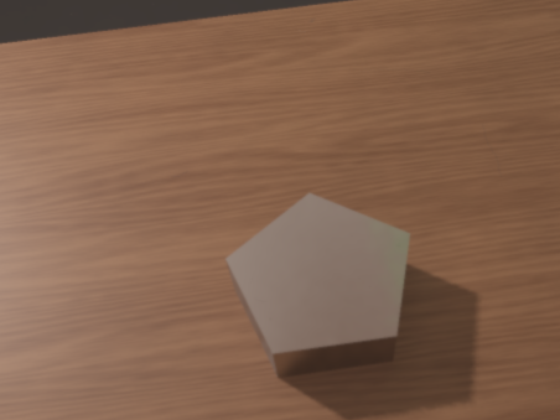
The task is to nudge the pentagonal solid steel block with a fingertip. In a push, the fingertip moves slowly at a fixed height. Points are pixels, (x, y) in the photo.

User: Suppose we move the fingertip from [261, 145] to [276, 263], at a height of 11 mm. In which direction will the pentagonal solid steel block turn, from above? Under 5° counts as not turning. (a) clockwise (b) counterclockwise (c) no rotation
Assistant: b
